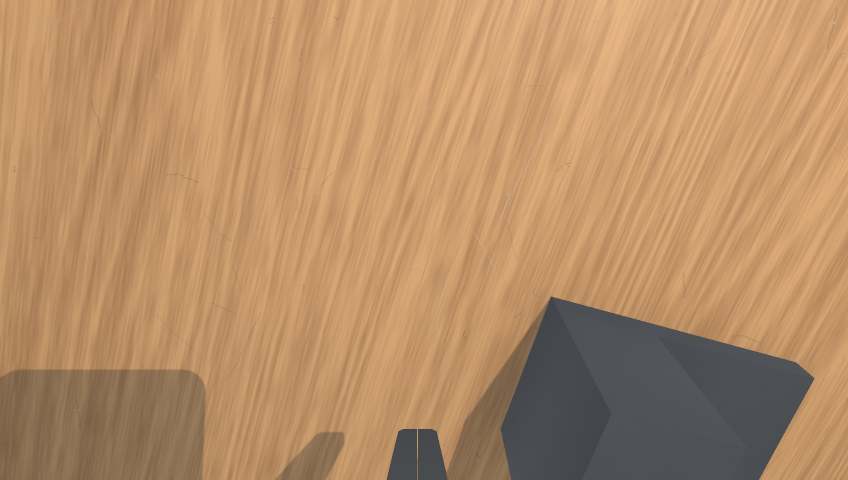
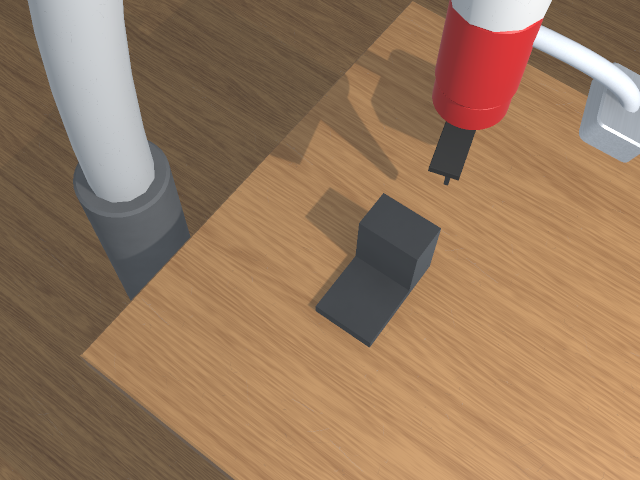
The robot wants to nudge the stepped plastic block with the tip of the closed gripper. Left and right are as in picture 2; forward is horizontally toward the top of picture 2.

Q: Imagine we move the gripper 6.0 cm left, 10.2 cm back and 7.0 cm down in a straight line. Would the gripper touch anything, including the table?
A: Yes
